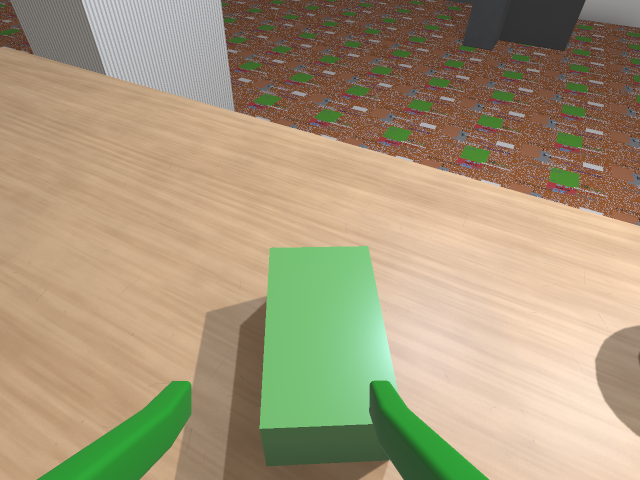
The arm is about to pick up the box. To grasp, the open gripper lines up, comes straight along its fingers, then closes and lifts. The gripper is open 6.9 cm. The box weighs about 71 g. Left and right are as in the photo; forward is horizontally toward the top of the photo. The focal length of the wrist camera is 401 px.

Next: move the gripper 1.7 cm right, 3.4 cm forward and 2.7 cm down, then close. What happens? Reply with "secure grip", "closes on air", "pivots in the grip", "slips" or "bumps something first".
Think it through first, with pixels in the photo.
Open fingertips: [253, 357] and [391, 357]
Their height above the table: 3.4 cm
Way in: clear.
The fingers overlap it by 2.3 cm from their tips.
Width at the pads: 6.0 cm
Once gripped, the pads press on it head-on.
Weight: about 71 g
Center of mass: [323, 343]
The pads can hold that.
Answer: secure grip

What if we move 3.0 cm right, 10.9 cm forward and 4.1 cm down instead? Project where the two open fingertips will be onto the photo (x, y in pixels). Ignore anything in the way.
[288, 268] and [392, 269]

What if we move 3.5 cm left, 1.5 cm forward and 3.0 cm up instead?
[86, 319] and [278, 320]
